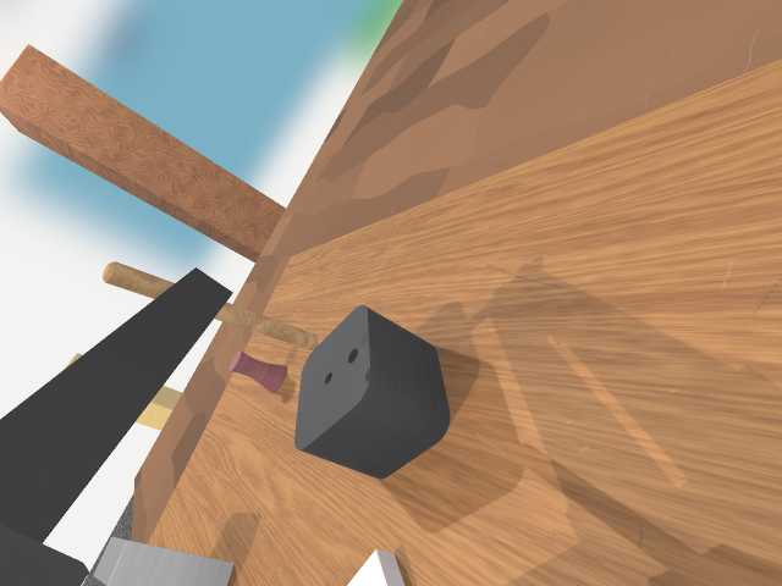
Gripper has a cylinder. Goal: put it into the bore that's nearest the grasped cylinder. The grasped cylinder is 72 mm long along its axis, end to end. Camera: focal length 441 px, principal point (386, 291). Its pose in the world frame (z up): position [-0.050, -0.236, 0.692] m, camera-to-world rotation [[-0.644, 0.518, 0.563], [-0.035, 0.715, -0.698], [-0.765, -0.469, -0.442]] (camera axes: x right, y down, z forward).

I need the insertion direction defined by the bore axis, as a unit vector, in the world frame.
[0.00, 0.00, -1.00]

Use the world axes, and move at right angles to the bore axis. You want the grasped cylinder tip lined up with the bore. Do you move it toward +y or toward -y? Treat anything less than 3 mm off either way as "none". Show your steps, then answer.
Move toward the bottom of the picture ≈ -2.2 mm, along [0.65, 0.76, 0.00]
Move away from the viewer ≈ 0.7 mm, along [0.76, -0.65, 0.00]
y: -2.2 × 0.76 + 0.7 × -0.65 = -2.1 mm
Answer: none

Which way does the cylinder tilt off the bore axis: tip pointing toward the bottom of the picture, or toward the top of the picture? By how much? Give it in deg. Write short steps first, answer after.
Tip at (314, 343)
50 mm back along its center line: (184, 298)
If it were straight, that would be at (185, 278)
The difference has a component of 16.7 px toward the bottom of the picture
At about 3.3 px/mm, that's 16.7 / 3.3 = 5.1 mm
Its rear end leans asin(5.1 / 50) = 6° that way, so its tip points toward the top of the picture
Answer: Up, 6°

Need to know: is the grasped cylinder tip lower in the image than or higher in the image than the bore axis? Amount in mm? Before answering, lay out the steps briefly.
Tip at (314, 343), bore at (352, 355)
Gap along the axis ≈ 16.9 mm
Pushed straight in, it lands at (351, 361)
Its miss has a component of 5.7 px toward the bottom of the picture
Scale that way ≈ 2.6 px/mm
Offset = 5.7 / 2.6 = 2.2 mm
Answer: Lower, 2.2 mm

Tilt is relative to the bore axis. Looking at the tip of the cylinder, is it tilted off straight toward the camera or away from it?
Away

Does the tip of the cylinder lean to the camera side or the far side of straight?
It leans to the far side, by 15°.

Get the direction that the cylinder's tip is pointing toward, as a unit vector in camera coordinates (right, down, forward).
[0.66, 0.35, 0.66]

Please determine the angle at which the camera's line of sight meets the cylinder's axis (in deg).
54°
